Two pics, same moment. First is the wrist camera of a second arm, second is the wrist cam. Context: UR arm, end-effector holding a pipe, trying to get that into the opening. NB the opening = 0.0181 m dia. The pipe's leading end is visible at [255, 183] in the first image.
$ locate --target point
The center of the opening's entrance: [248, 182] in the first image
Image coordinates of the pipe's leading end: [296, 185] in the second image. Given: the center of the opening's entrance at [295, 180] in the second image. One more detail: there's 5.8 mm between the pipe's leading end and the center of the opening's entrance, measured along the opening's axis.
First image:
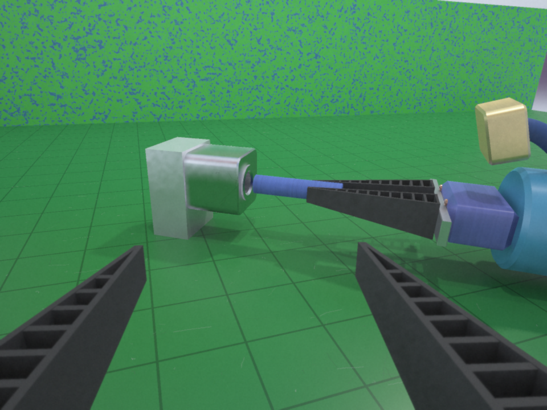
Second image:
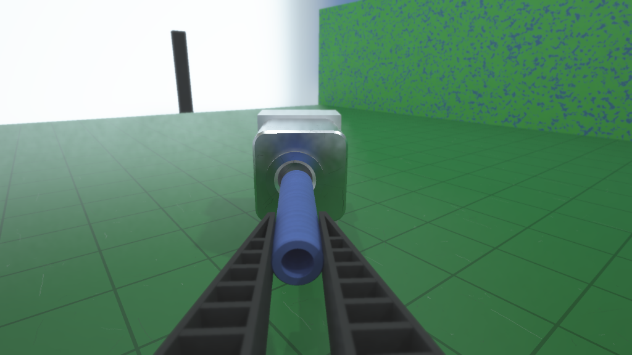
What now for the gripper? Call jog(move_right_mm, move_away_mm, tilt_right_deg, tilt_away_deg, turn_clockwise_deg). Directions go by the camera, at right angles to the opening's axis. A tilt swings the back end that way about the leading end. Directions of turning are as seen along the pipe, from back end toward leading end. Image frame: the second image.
jog(-0.7, -0.6, 0, 0, 0)
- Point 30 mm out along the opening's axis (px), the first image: [283, 186]
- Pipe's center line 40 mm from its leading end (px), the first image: [301, 189]
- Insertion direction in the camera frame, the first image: [-0.96, -0.12, 0.25]
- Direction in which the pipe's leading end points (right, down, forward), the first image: [-0.96, -0.12, 0.25]
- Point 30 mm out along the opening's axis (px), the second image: [295, 201]
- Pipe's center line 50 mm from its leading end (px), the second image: [297, 229]
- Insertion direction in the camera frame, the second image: [-0.06, -0.29, 0.95]
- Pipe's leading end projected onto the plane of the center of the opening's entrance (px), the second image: [296, 181]
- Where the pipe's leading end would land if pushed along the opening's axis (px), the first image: [249, 183]
